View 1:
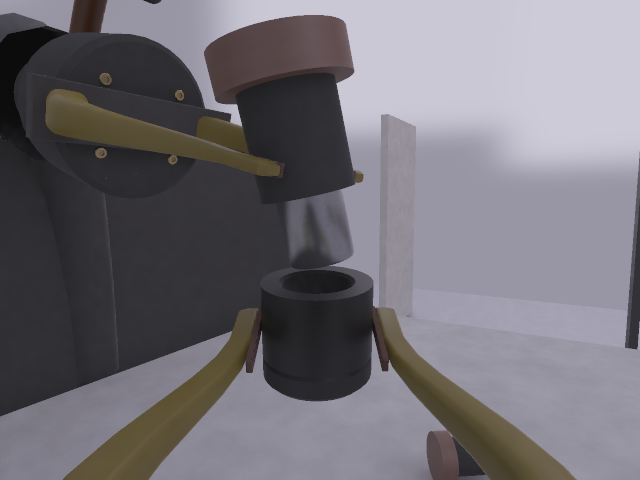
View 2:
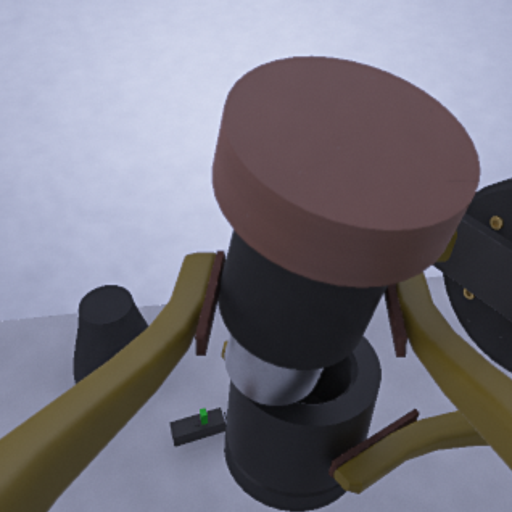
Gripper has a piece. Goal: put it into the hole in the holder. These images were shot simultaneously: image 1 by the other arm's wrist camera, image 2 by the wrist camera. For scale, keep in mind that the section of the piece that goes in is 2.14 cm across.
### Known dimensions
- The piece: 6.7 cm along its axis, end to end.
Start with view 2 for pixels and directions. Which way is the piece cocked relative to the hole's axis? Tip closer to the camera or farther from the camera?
farther
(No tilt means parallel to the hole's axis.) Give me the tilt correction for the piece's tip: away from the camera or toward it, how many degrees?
Toward the camera, 9°
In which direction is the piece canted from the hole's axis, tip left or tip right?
left
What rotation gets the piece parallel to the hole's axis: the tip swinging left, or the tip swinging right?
right
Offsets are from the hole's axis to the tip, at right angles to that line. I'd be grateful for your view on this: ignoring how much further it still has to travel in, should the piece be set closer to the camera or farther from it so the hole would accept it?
farther
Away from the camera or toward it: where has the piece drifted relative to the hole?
Toward it
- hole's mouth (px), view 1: (316, 280)
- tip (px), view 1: (322, 259)
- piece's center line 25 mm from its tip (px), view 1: (306, 183)
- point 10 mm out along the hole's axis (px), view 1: (316, 249)
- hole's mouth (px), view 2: (307, 363)
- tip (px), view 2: (272, 363)
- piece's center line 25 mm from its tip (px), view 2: (296, 293)
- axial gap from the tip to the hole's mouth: 4 mm
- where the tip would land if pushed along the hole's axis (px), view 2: (270, 376)
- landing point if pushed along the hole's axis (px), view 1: (322, 271)
